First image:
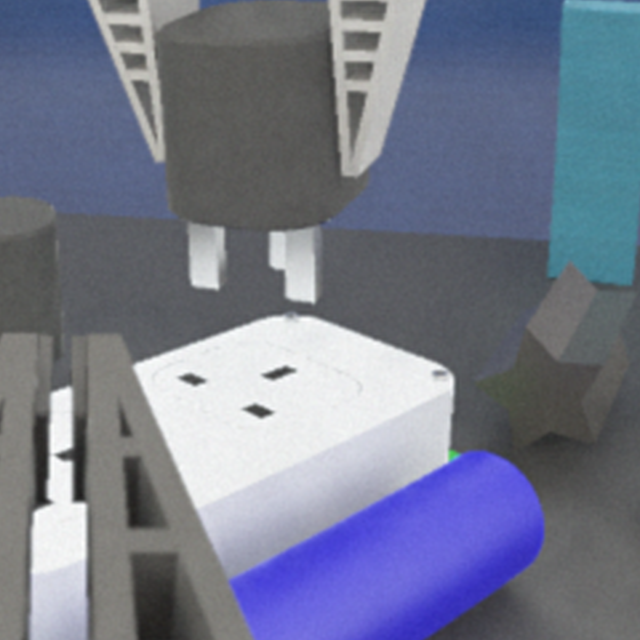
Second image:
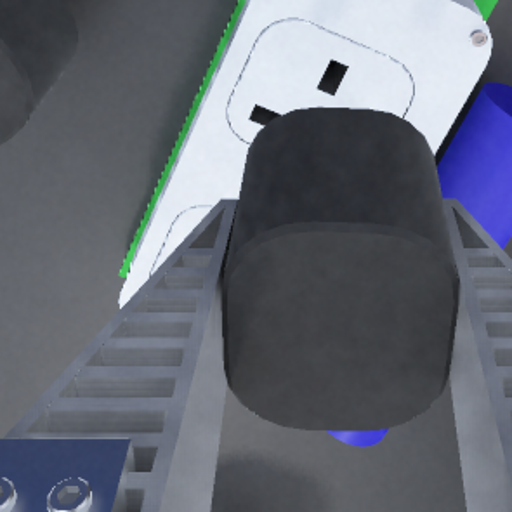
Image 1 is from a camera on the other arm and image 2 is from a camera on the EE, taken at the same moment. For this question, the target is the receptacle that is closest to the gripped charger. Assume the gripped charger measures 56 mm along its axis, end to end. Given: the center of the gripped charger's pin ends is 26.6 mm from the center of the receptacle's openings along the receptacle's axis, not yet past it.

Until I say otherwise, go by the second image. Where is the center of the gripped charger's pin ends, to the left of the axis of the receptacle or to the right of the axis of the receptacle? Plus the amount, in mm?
Right, 4.2 mm
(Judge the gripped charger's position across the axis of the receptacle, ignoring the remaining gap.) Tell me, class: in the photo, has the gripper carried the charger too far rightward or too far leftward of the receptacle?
It has carried it too far rightward.
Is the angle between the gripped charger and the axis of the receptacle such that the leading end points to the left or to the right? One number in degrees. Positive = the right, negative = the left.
1.1
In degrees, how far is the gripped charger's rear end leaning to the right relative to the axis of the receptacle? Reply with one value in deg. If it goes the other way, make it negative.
-1.1
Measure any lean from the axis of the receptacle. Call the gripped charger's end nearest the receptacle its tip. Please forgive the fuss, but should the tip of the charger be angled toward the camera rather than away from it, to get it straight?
No
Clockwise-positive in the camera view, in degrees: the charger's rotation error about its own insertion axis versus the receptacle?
-23.0°
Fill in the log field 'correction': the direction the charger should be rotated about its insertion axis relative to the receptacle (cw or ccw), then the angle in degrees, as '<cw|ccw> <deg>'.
cw 23.0
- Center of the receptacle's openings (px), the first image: x=255, y=382
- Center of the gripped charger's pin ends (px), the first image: x=273, y=274
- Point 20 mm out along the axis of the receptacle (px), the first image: x=255, y=300
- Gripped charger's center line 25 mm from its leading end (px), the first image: x=269, y=164
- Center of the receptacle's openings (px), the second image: x=320, y=102
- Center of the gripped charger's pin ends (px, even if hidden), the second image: x=338, y=154
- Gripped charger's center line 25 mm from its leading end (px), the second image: x=338, y=221
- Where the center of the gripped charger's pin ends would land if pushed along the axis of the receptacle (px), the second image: x=336, y=103
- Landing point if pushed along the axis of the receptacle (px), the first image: x=272, y=385
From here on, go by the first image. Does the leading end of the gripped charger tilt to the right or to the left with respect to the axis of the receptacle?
Right
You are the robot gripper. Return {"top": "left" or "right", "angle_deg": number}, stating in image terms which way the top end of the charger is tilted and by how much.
{"top": "left", "angle_deg": 2.1}
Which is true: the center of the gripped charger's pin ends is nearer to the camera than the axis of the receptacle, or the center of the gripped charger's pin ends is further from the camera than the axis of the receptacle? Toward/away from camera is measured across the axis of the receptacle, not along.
Nearer
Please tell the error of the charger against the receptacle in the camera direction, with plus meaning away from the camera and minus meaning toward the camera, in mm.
-1.8 mm
